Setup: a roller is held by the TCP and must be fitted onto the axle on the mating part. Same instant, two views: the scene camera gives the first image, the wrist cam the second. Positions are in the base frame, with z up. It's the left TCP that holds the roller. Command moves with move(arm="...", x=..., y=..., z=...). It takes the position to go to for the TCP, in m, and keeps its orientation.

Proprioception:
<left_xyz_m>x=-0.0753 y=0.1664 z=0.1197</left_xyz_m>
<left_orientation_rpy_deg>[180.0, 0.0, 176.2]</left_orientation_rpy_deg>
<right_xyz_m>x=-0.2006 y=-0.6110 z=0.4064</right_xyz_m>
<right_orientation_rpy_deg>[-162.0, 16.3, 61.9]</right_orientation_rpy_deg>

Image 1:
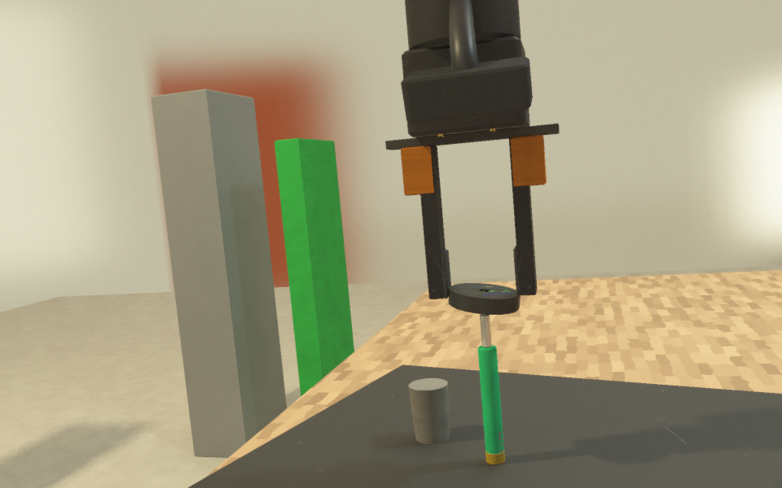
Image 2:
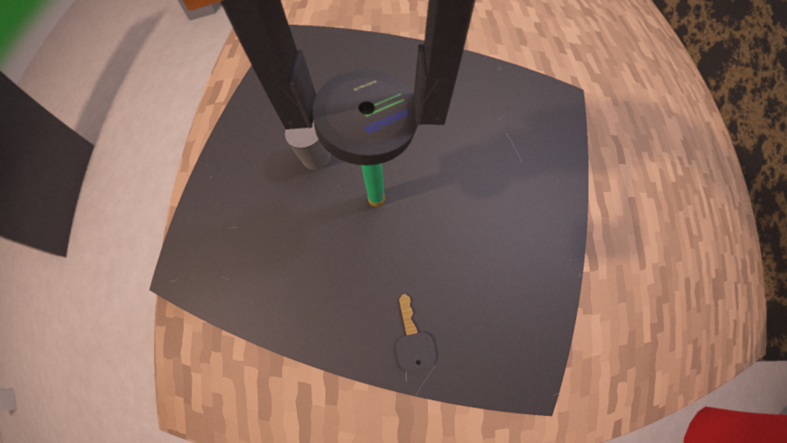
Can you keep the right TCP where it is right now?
move(arm="right", x=-0.2006, y=-0.6110, z=0.4064)
